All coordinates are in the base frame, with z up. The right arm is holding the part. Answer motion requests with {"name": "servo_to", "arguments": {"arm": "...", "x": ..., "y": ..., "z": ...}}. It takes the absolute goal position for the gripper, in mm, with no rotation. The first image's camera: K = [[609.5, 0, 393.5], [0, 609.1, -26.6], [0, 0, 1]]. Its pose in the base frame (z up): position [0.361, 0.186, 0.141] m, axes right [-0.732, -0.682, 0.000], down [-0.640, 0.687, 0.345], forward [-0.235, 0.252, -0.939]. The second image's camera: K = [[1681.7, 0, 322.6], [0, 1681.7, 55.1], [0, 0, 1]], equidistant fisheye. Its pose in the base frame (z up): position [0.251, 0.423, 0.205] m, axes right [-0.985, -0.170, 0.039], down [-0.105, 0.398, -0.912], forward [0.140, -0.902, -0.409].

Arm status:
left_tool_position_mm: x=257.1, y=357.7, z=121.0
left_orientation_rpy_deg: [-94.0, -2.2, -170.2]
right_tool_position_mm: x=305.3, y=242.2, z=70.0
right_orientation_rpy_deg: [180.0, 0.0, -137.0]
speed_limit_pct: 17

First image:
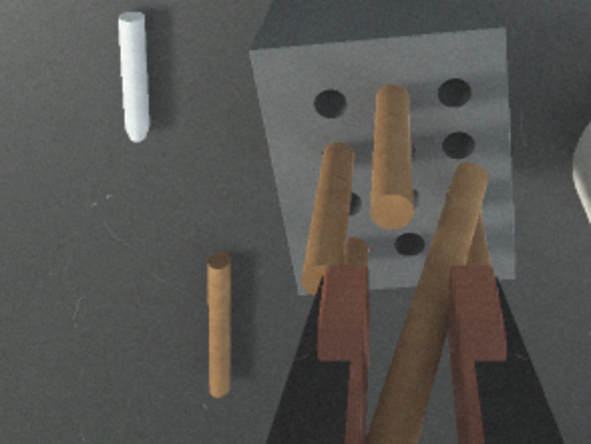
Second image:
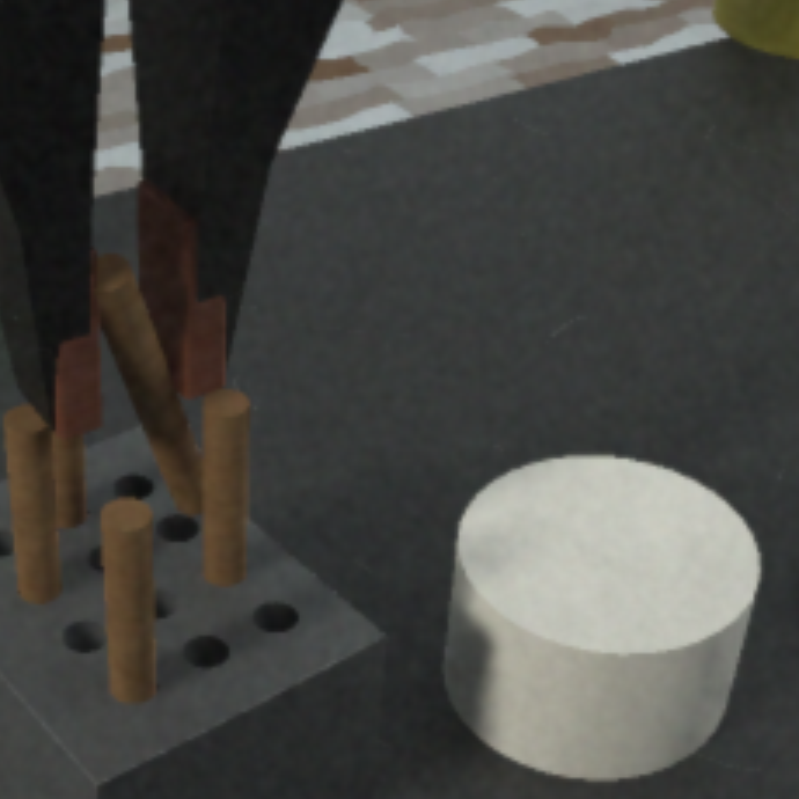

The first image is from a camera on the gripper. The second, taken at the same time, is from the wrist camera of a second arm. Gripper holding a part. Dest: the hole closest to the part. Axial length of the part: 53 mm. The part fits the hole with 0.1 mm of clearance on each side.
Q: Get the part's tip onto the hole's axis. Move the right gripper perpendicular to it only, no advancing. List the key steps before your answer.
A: Now at x=305.3, y=242.2, z=70.0
Move by x=2.7, y=0.0, z=0.0
x: 305.3 + 2.7 = 308.0
y: 242.2 + 0.0 = 242.2
z: 70.0 + 0.0 = 70.0
So: {"name": "servo_to", "arguments": {"arm": "right", "x": 308.0, "y": 242.2, "z": 70.0}}
